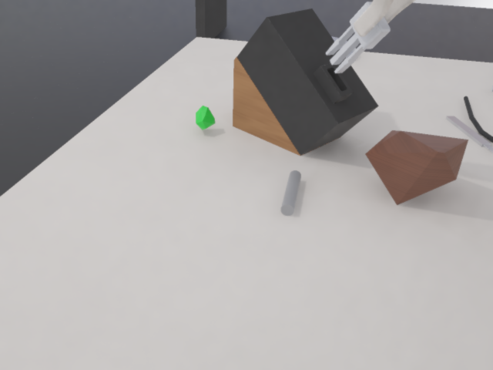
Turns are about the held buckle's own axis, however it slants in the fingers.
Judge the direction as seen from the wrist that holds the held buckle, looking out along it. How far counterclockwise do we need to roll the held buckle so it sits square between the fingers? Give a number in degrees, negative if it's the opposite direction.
10.6
